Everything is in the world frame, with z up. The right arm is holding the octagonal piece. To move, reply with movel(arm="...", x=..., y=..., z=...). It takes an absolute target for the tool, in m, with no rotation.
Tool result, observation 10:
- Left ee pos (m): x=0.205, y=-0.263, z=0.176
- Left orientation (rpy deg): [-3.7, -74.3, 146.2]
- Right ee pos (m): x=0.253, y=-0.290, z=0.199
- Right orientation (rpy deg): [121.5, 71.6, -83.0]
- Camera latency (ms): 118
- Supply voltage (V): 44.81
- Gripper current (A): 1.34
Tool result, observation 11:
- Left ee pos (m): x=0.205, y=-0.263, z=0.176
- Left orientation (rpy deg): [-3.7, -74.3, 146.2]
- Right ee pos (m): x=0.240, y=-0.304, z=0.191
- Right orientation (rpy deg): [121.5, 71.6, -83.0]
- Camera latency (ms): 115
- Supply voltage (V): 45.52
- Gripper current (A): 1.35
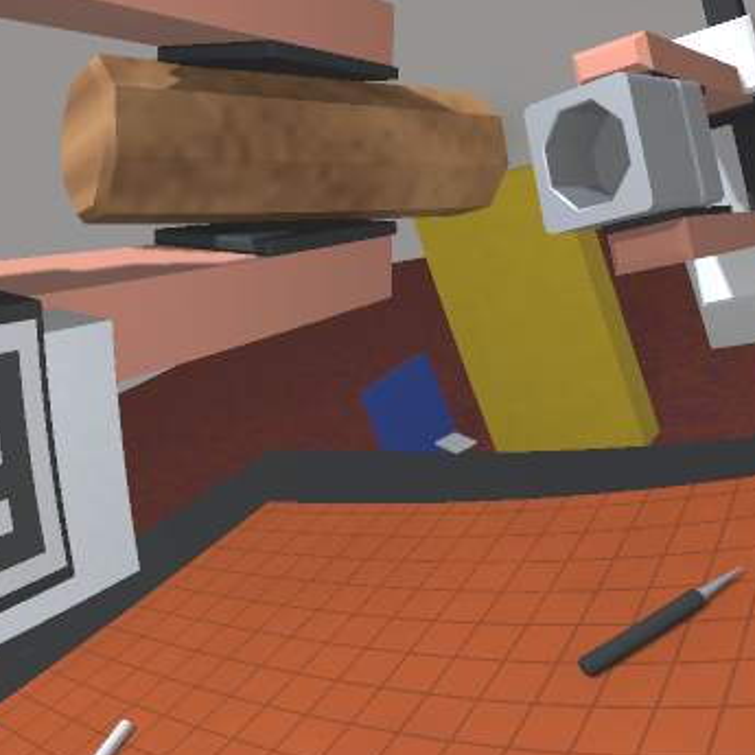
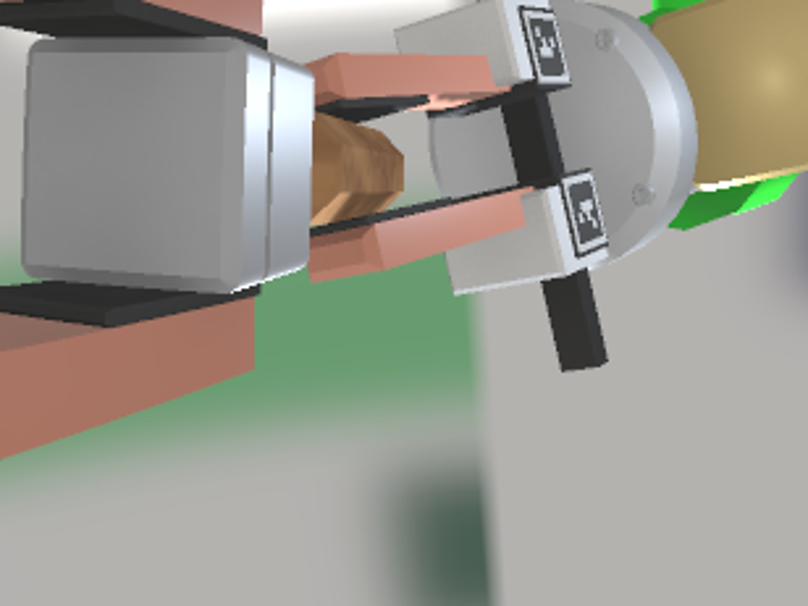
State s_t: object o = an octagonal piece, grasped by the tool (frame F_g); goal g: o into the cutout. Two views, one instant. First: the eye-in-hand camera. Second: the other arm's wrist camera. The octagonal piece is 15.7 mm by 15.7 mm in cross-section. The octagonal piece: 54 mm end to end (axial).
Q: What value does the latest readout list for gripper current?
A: 1.35 A
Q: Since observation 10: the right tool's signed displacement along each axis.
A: x=-0.013, y=-0.014, z=-0.008
